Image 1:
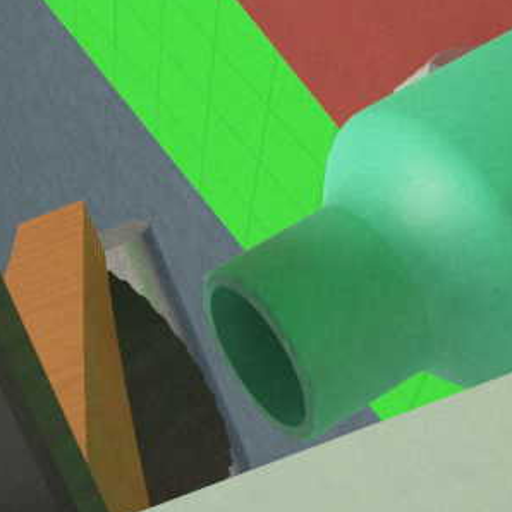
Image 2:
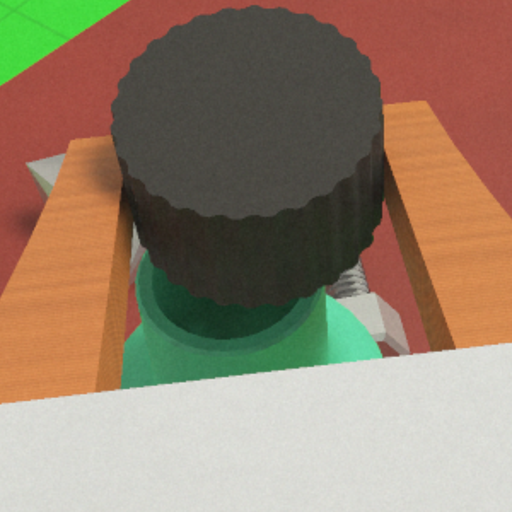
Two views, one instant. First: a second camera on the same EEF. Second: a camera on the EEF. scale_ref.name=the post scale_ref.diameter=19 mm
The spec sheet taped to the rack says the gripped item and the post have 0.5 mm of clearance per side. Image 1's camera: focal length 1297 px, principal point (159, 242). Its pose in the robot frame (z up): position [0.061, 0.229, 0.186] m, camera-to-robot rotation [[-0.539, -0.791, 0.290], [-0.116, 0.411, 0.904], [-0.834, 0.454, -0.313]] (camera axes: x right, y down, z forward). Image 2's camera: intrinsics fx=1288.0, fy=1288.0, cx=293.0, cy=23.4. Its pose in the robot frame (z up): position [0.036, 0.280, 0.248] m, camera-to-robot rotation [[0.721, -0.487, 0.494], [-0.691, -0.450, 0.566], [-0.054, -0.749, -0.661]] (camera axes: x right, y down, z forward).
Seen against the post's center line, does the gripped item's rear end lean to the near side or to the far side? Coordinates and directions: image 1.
Near side

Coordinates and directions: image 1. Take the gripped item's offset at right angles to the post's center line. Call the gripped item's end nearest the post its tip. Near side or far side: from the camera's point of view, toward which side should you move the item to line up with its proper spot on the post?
Far side

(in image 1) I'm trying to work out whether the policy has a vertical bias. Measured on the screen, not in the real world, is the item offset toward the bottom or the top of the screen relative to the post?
Top
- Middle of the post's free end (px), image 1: (256, 357)
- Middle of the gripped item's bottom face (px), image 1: (149, 377)
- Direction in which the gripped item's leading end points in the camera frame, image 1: [0.78, -0.48, 0.40]
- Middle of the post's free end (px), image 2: (229, 273)
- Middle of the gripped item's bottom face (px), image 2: (258, 197)
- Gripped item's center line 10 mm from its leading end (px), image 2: (249, 132)
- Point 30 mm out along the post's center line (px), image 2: (198, 54)
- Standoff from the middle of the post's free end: 10.6 mm
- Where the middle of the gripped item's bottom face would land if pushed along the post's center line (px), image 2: (266, 267)
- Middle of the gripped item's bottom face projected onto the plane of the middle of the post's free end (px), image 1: (242, 323)

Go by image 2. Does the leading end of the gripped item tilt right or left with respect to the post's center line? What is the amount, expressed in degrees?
Right, 1 deg
